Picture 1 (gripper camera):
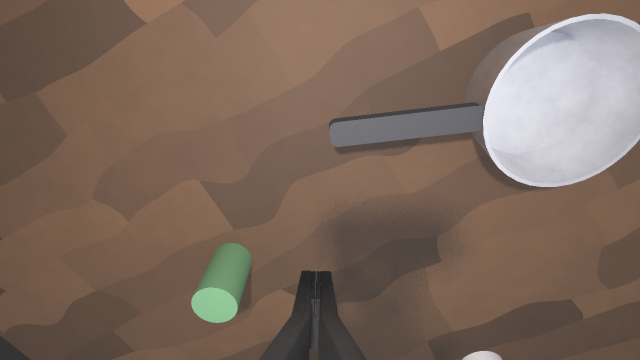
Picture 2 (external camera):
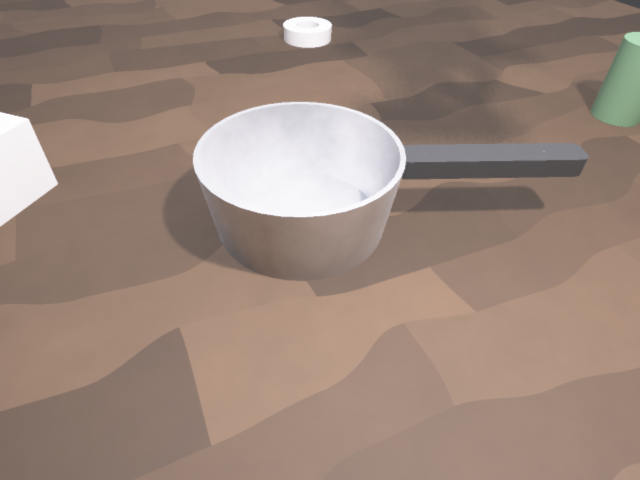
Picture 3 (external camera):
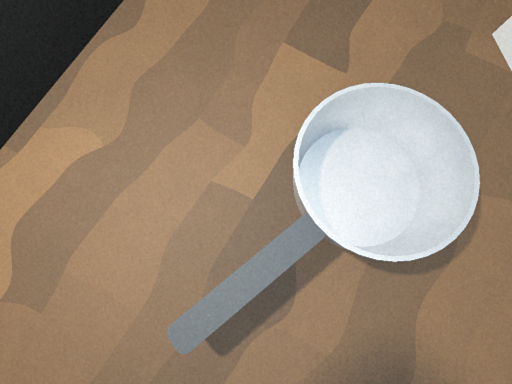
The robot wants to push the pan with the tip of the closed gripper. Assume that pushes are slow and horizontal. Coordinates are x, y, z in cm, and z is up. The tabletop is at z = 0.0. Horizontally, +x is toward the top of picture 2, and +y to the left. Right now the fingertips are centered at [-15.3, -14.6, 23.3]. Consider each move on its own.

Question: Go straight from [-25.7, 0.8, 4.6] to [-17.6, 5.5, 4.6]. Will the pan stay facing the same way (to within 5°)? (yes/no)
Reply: yes

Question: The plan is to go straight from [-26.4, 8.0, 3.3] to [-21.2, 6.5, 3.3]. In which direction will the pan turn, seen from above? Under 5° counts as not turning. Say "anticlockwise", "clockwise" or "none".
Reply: none

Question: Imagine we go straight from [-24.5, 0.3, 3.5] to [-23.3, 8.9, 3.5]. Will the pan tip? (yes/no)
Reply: no

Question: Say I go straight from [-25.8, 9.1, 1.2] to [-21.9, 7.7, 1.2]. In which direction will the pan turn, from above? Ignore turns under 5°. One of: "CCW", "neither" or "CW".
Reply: neither
